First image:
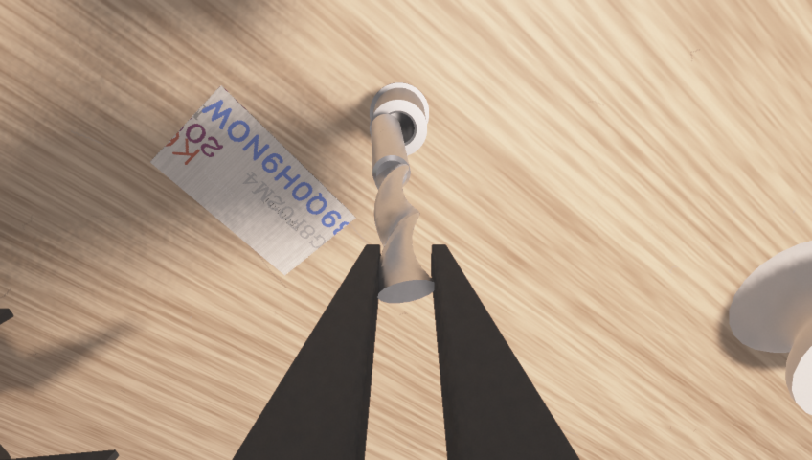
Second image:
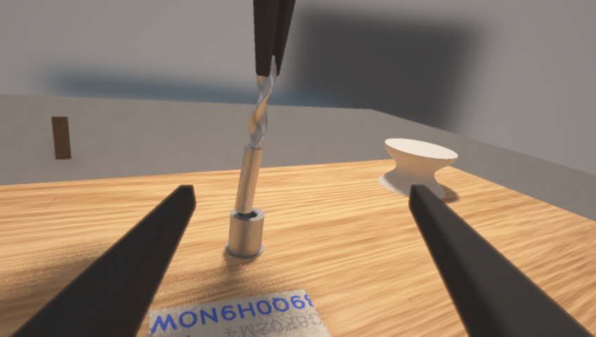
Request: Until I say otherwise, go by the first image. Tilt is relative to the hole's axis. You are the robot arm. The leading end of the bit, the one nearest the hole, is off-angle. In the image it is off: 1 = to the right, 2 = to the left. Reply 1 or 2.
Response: 2
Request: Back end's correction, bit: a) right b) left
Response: b
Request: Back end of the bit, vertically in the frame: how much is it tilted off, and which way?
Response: 3°, down
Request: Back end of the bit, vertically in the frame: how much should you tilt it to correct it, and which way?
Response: 3°, up
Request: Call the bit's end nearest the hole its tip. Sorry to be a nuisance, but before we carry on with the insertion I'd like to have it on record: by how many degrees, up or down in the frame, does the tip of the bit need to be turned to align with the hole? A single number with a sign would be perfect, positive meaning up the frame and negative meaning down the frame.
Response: -3°
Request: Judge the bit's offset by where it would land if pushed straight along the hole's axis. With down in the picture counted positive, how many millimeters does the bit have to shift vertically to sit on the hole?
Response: 1.4 mm
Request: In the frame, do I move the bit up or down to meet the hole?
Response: down
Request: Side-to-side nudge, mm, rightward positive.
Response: 5.0 mm
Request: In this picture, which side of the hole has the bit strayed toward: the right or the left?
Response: It has strayed toward the left.
